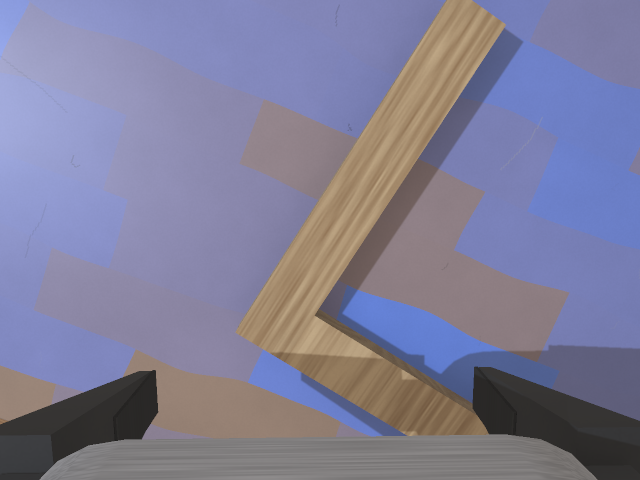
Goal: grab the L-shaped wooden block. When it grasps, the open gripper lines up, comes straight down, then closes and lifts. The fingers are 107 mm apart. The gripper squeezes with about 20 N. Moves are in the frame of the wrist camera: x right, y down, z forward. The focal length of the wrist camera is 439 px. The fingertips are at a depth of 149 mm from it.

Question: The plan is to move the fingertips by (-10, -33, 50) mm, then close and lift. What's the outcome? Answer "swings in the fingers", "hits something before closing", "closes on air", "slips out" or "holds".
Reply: holds
